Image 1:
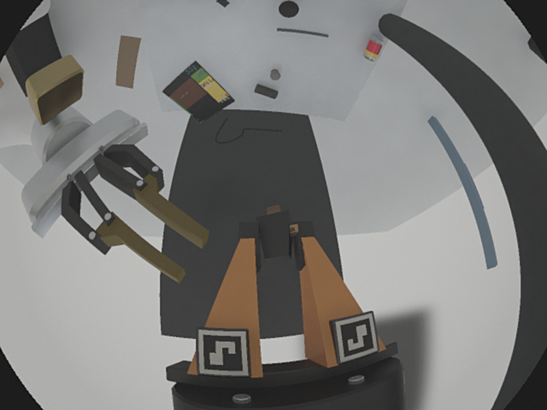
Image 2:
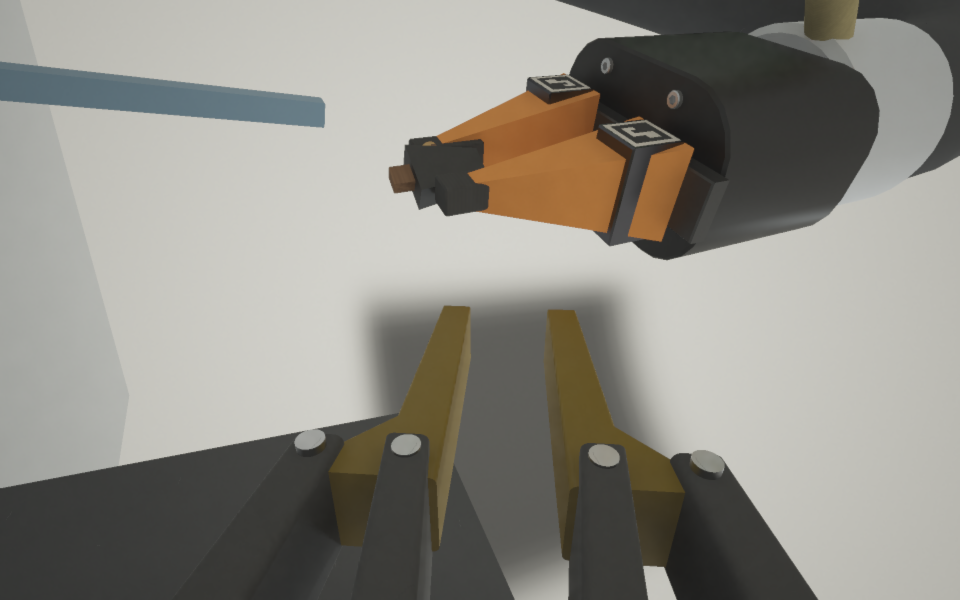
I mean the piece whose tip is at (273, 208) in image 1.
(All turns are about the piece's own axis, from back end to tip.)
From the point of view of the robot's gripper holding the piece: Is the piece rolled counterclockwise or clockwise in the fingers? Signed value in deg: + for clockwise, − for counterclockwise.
-23
